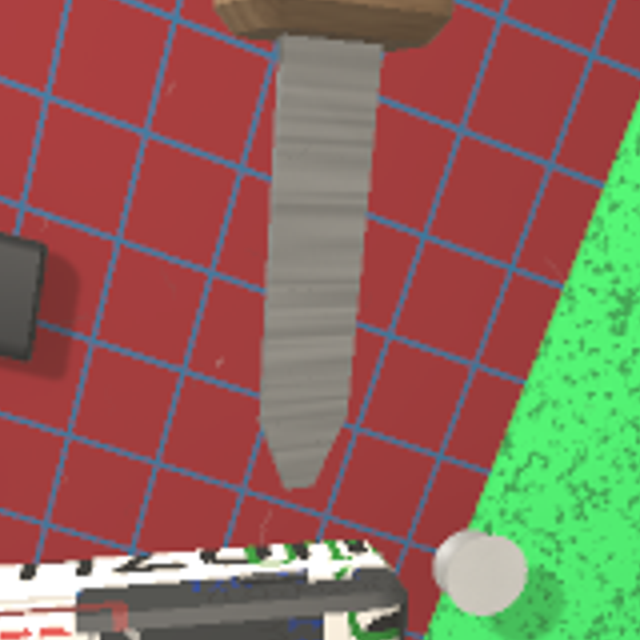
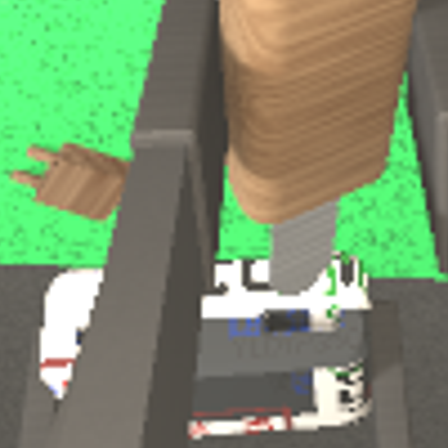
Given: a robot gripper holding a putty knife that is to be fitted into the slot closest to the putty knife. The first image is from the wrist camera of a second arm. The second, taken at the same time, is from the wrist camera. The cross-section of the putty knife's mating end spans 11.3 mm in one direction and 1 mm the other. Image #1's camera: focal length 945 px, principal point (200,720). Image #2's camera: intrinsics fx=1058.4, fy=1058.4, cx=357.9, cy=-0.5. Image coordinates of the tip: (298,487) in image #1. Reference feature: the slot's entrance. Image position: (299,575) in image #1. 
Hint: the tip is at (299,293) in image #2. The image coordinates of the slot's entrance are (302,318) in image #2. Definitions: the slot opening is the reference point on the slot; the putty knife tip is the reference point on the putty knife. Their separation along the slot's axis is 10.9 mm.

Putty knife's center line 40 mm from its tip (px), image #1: (329,79)
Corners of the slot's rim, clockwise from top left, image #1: (243,575), (351,566), (356,576), (246,584)
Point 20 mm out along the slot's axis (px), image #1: (298,408)
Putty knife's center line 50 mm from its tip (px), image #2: (309,149)
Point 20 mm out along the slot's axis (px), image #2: (296,273)
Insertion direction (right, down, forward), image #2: [0.01, 0.62, 0.78]
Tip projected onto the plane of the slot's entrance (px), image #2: (302,317)
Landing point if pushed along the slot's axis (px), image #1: (299,574)
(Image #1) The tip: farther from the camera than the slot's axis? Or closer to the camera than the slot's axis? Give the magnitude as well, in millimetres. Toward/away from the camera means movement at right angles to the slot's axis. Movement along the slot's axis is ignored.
Farther, 0.3 mm
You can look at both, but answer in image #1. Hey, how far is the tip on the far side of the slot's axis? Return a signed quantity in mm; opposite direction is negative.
0.3
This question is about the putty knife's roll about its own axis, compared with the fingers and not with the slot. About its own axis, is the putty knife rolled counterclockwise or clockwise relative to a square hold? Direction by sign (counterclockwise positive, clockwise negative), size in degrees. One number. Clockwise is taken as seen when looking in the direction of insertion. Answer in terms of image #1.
23.8
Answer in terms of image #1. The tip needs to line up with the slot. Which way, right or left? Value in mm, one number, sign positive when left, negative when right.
0.0
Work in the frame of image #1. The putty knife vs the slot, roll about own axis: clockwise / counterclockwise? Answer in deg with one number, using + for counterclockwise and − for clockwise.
23.8
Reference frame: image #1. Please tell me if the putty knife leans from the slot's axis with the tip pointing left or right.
Left
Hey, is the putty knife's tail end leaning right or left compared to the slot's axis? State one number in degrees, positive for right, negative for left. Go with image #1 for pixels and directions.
4.6
